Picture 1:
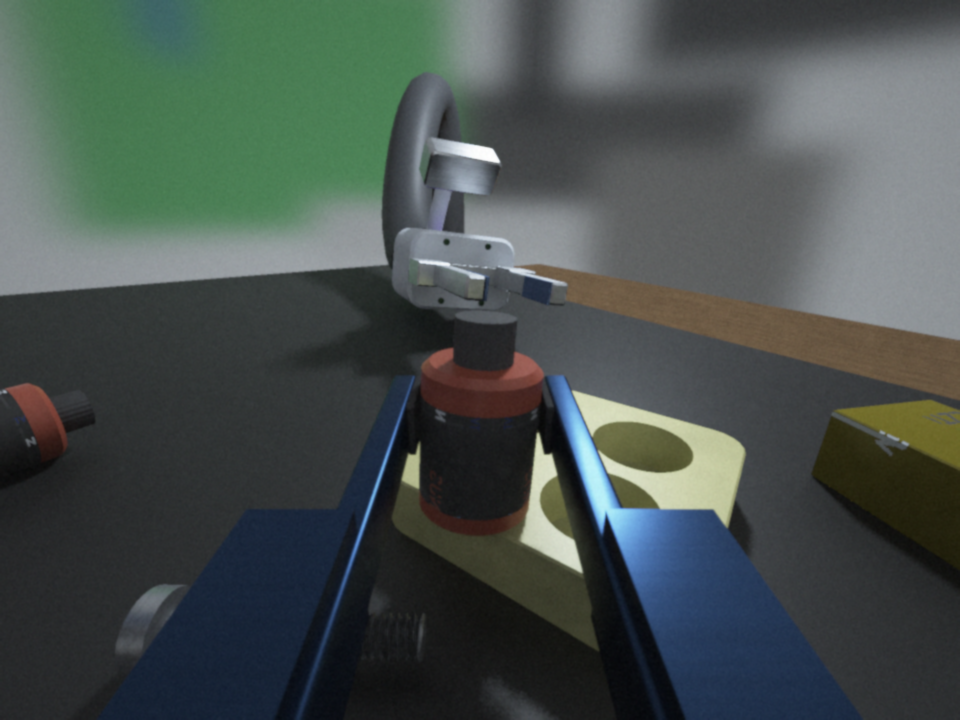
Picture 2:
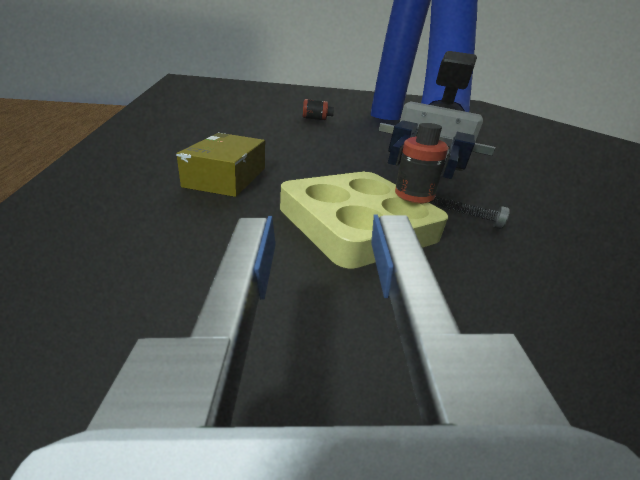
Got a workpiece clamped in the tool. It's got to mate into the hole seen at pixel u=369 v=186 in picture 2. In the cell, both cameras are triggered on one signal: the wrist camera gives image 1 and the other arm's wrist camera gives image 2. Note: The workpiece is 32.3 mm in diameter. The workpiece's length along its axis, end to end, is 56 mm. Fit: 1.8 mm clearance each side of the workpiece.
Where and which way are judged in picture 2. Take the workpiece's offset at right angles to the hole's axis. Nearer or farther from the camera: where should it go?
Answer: farther
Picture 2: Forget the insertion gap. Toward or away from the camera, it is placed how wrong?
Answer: Too much toward the camera
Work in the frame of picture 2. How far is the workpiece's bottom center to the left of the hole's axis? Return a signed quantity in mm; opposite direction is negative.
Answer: -37.6
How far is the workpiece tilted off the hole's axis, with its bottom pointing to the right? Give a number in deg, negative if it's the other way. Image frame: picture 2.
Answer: 3
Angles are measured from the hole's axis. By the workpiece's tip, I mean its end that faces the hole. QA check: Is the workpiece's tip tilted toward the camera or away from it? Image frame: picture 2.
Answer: The tip is tilted 3° away from the camera.
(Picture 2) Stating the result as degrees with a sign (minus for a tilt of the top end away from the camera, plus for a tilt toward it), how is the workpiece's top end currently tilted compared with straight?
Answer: +3°
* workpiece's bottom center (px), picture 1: (473, 503)
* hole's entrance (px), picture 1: (599, 505)
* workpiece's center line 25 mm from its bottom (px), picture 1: (478, 426)
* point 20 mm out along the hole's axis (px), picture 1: (608, 447)
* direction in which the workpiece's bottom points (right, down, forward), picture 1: [-0.06, 0.95, 0.30]
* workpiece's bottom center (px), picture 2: (414, 195)
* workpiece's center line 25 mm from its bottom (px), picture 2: (421, 166)
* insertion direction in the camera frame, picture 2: [-0.11, 0.84, 0.53]
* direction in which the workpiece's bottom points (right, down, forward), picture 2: [-0.05, 0.83, 0.56]
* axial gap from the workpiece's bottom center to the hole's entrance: 1.1 mm
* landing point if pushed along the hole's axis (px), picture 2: (413, 196)
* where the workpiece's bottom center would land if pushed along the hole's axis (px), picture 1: (473, 506)
